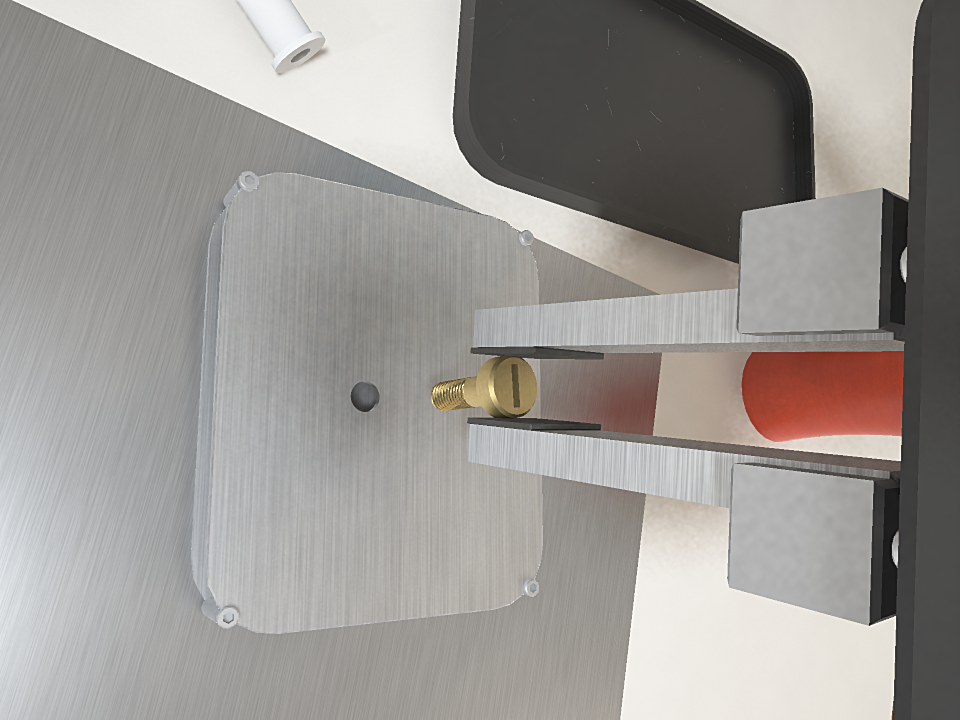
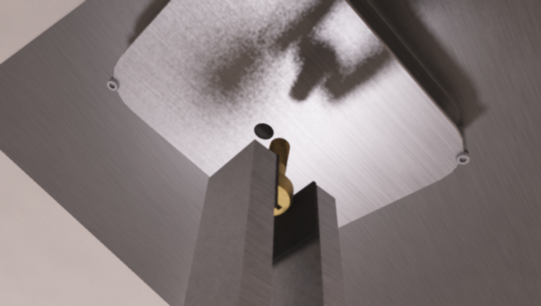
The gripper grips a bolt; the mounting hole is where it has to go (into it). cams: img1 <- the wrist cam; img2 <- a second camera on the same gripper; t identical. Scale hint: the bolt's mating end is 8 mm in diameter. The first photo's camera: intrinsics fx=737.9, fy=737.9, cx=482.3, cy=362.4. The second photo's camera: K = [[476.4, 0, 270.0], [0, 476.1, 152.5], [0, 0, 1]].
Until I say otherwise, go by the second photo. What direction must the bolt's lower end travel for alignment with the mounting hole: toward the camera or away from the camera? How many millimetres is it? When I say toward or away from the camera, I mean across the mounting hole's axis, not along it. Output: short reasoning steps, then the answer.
The second photo: tip at (280, 145), mounting hole at (263, 131)
The first photo: tip at (442, 396), mounting hole at (365, 396)
Let g be the gap along the axis, d the offset away from the second photo's camera, and s the offset to the right in the second photo
s ≈ 7.9 mm
In the second photo it looks 2.8 mm out along the axis: 0.63 g + 0.78 d - 0.02 s = 2.8
In the first photo it looks 19.8 mm out along the axis: 0.4 g - 0.89 d + 0.21 s = 19.8
Solving: g = 19.2 mm, d = -11.7 mm
Final answer: 11.7 mm away
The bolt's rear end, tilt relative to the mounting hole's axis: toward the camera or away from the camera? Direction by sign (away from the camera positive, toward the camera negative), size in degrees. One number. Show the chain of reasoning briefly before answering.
Tip at (280, 145)
10 mm back along its center line: (276, 161)
If it were straight, that would be at (274, 162)
The difference has a component of 1.9 px toward the camera
At about 2.1 px/mm, that's 1.9 / 2.1 = 0.9 mm
Its rear end leans asin(0.9 / 10) = 5° that way, so its tip points away from the camera
Final answer: -5
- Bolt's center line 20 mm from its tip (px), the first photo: (488, 389)
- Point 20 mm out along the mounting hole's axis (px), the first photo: (395, 389)
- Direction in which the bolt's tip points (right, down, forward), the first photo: [-0.61, 0.12, 0.78]
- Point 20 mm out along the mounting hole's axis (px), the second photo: (252, 161)
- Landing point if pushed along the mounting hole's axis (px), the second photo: (289, 116)
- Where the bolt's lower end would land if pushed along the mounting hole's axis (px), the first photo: (410, 403)
